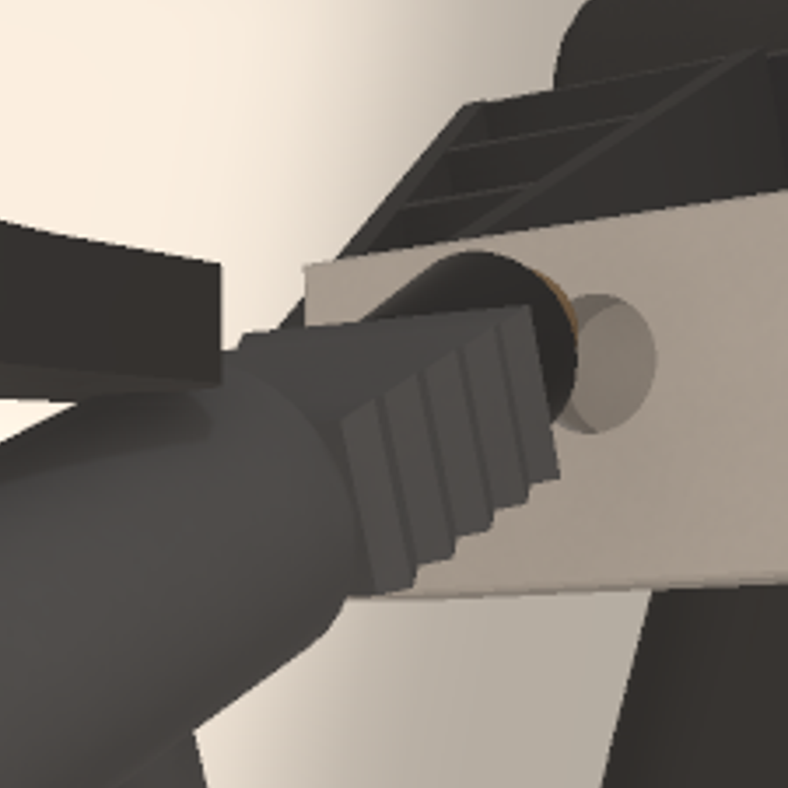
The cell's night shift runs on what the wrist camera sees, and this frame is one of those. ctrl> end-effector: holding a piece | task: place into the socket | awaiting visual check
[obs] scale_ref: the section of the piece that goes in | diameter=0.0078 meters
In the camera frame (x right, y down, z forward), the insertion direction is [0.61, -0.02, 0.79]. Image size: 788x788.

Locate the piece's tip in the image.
(523, 326)
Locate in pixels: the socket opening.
(591, 364)
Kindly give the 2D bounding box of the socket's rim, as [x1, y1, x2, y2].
[530, 293, 656, 433]
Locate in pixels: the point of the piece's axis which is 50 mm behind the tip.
(41, 621)
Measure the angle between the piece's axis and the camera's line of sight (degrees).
31 deg
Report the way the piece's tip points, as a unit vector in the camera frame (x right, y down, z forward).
[0.56, -0.38, 0.74]
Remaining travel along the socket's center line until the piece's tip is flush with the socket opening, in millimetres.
6.7 mm
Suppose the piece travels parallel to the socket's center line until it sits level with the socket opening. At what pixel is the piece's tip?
(573, 335)
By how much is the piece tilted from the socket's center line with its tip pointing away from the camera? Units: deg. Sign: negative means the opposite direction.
5
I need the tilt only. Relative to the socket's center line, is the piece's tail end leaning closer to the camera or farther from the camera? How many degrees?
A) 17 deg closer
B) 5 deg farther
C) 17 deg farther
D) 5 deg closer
D
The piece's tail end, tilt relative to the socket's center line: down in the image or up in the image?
Down
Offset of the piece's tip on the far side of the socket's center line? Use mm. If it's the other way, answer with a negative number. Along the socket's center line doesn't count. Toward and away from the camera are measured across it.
1.7
